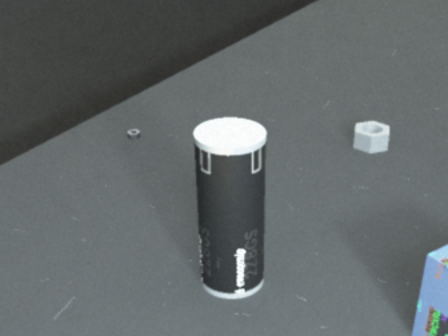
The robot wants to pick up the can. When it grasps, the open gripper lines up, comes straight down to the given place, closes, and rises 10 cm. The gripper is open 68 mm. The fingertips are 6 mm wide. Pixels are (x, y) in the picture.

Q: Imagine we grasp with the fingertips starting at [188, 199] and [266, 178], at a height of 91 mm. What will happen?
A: It's held firmly, and lifts cleanly.
